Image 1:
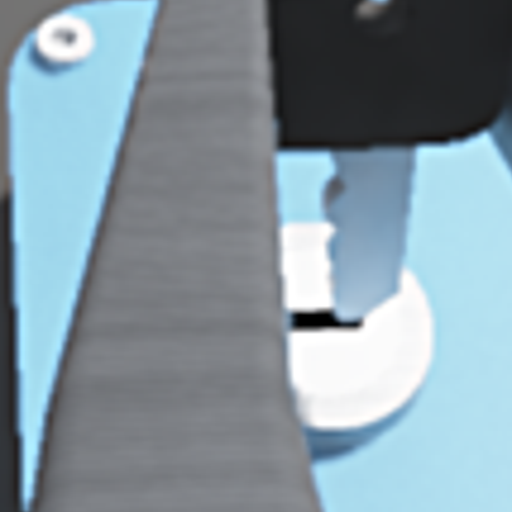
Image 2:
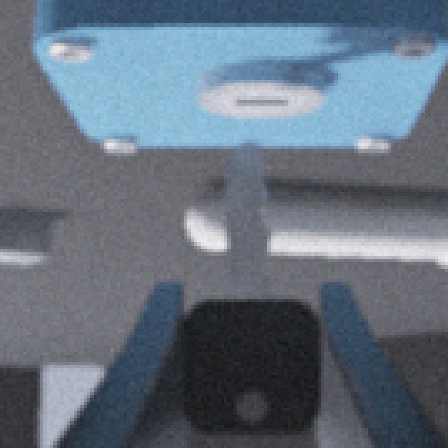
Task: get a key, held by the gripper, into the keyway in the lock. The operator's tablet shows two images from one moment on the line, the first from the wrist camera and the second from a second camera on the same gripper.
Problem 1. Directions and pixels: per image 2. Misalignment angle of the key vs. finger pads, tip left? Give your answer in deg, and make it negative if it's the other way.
0.3
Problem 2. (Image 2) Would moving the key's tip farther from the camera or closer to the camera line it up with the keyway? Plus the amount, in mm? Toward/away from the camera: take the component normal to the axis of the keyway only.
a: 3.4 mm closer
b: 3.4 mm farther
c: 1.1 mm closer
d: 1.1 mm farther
b
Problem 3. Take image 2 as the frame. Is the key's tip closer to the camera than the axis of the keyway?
yes
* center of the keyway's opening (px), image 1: (320, 320)
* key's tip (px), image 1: (351, 307)
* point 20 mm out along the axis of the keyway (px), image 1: (332, 171)
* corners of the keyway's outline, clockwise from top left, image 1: (273, 309), (362, 304), (367, 330), (278, 336)
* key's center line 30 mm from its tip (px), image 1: (373, 61)
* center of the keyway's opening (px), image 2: (261, 101)
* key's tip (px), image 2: (250, 143)
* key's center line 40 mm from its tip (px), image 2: (252, 432)
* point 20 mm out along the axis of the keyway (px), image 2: (261, 237)
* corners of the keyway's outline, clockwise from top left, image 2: (235, 99), (287, 98), (286, 103), (235, 103)
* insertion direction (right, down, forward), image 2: [0.00, -0.99, 0.17]
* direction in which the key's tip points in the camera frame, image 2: [0.00, -0.98, 0.17]
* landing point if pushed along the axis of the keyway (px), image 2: (250, 94)
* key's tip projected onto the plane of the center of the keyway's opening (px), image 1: (346, 357)
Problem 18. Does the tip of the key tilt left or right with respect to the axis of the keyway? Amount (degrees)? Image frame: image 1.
right, 0.2°
